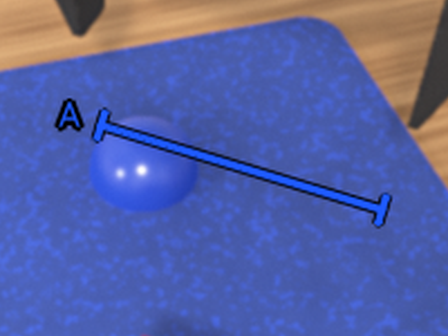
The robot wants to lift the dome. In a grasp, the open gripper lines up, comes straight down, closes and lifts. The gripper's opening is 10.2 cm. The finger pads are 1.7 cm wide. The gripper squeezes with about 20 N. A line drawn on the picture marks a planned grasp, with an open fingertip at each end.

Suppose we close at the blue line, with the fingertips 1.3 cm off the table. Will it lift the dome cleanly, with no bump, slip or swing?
No
